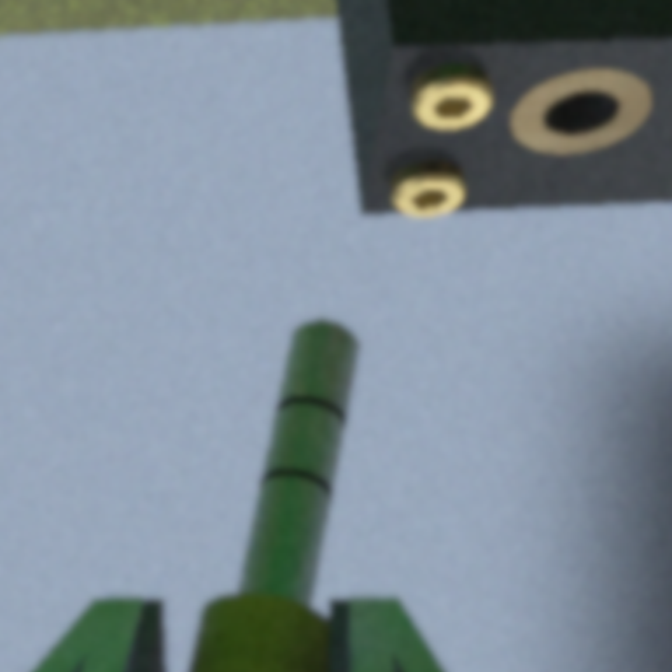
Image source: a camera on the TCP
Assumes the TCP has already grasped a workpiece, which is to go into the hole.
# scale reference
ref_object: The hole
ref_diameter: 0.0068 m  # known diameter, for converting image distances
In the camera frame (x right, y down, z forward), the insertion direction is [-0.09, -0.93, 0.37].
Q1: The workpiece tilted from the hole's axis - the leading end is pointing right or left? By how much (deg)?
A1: 13.2 deg right
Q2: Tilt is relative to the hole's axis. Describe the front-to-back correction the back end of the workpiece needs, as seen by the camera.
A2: Leaning away from the camera
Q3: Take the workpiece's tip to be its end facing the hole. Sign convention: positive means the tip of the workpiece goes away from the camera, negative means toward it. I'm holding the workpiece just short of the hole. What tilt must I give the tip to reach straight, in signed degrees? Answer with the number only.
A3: -11.0
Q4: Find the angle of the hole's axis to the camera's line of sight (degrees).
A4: 56.7
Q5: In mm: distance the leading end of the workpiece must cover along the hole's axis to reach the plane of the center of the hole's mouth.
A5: 12.0 mm
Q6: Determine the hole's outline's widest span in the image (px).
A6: 80
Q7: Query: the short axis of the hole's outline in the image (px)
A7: 44
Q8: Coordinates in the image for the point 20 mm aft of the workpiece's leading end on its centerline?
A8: (289, 522)
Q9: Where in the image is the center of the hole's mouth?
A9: (581, 112)
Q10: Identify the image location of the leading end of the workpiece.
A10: (327, 334)
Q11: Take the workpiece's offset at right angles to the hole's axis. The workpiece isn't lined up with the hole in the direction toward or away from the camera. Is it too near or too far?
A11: Too far
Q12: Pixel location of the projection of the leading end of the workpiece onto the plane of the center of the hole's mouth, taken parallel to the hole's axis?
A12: (314, 220)
